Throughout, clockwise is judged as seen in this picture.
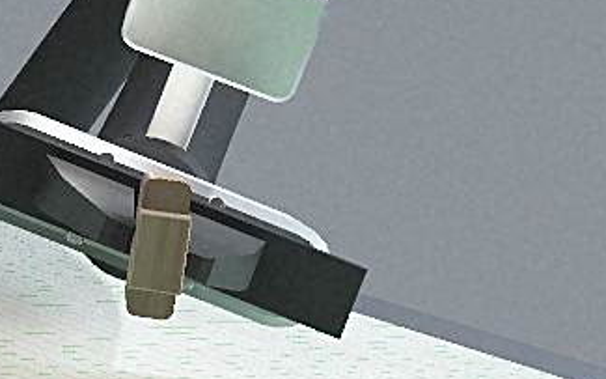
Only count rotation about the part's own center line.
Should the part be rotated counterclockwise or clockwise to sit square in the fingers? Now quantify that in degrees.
13.4° clockwise
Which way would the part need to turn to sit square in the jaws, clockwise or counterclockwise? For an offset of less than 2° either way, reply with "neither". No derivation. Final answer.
Clockwise
